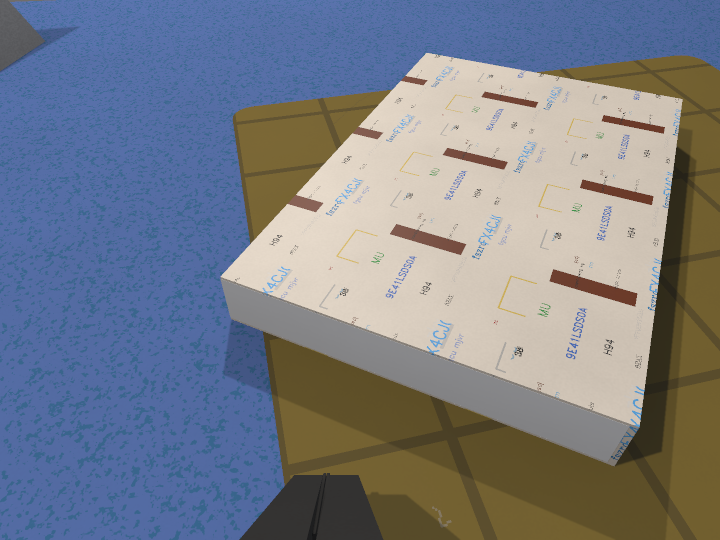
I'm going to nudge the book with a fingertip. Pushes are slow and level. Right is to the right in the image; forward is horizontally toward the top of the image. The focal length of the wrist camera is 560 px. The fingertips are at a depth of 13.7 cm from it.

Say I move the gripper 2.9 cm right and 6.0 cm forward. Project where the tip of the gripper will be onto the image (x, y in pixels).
(424, 313)

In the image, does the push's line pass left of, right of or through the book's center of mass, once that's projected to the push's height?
Through it

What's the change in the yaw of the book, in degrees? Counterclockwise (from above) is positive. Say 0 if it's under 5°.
0

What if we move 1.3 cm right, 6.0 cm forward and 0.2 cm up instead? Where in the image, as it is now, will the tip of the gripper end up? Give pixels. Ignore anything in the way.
(376, 307)
